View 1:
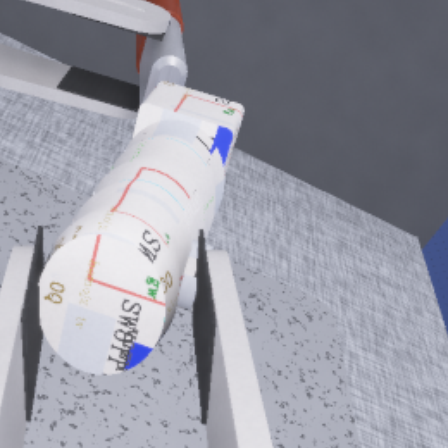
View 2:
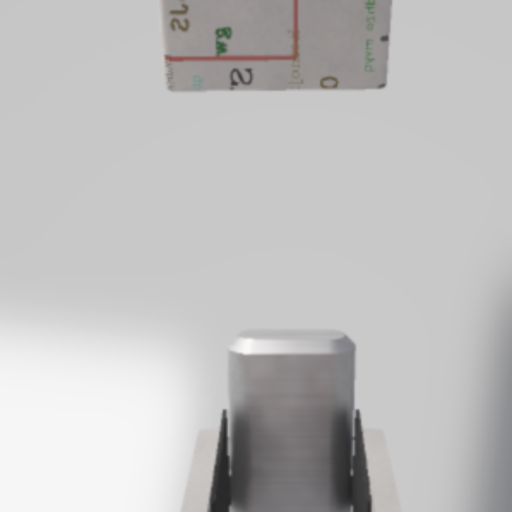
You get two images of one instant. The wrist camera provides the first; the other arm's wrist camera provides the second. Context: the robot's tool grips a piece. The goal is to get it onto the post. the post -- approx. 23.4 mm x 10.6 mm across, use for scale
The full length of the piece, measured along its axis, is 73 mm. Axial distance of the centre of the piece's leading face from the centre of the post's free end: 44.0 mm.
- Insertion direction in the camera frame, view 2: [0.00, 0.93, 0.36]
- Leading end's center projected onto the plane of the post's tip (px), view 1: (177,90)
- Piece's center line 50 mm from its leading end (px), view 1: (133,248)
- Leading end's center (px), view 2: (275,71)
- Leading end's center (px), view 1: (185,156)
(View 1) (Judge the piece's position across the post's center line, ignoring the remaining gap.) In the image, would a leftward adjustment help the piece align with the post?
Yes
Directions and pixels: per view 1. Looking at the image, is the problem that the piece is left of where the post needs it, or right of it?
It's right of it.
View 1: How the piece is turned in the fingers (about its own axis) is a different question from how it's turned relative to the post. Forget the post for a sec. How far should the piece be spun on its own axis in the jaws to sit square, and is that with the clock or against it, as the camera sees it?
11 degrees against the clock
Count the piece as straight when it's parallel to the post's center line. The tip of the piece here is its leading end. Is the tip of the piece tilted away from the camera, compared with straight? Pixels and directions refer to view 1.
Yes
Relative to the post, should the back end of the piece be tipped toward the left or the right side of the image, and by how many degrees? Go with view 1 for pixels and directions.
Toward the right side, 14 degrees
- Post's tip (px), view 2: (291,334)
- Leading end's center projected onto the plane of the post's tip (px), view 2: (277,329)
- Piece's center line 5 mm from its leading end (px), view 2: (275,39)
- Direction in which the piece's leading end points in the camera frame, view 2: [0.00, 0.80, 0.60]
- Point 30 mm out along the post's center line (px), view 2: (291,161)
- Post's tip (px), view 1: (163,95)
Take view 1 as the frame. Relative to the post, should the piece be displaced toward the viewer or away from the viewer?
Away from the viewer
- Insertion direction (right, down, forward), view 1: [-0.01, -0.51, 0.86]
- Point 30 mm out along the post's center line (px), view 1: (167,138)
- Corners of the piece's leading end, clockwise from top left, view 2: (175,55), (372,53), (387,89), (164,92)
